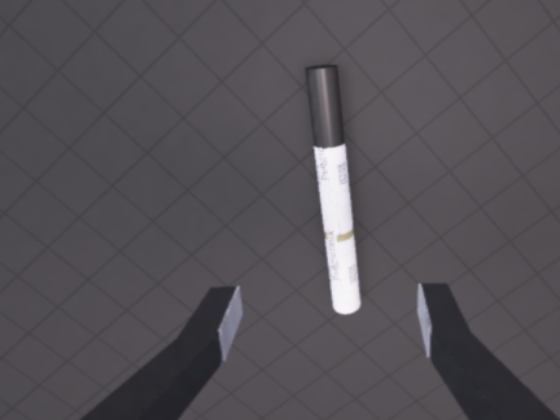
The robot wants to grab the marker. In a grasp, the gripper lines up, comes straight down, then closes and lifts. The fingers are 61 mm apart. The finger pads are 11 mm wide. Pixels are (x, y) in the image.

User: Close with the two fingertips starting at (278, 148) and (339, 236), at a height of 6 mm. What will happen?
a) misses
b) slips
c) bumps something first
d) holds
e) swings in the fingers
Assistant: c
